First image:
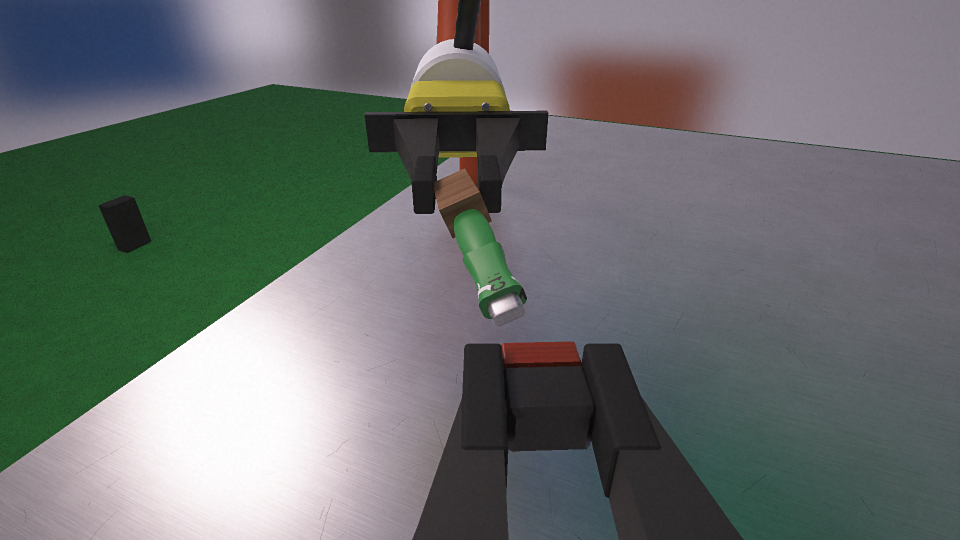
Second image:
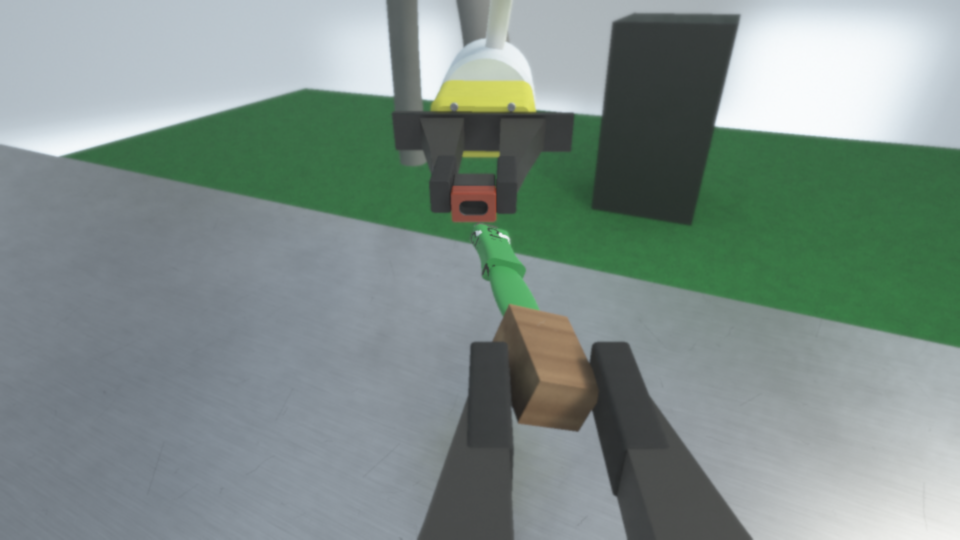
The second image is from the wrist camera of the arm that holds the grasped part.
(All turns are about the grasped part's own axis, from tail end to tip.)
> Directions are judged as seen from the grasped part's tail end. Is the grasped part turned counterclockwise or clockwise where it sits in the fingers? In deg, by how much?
clockwise, 20.8 degrees
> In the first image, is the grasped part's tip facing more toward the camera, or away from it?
toward
